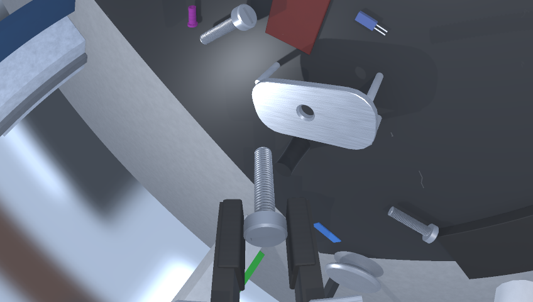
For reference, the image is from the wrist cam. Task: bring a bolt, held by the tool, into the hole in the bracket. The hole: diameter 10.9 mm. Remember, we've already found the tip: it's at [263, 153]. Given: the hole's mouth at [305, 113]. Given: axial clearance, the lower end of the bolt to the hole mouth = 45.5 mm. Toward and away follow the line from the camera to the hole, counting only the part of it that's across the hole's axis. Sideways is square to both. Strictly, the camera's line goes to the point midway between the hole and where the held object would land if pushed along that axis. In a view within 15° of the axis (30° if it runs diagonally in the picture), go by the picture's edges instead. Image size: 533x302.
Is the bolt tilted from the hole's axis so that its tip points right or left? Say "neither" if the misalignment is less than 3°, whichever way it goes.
left
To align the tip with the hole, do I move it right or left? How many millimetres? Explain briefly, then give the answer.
Tip at [263, 153], hole at [305, 113]
Gap along the axis ≈ 45.5 mm
Pushed straight in, it lands at [298, 107]
Its miss has a component of 9.0 px left
Scale that way ≈ 1.5 px/mm
Offset = 9.0 / 1.5 = 6.0 mm
Answer: right, 6.0 mm
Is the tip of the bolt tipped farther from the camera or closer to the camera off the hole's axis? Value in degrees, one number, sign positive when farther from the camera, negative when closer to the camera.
24
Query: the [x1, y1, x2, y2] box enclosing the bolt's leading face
[254, 146, 271, 159]
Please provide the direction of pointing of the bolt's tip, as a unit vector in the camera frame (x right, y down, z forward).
[-0.03, -0.65, 0.76]
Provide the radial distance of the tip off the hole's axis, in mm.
6.0 mm
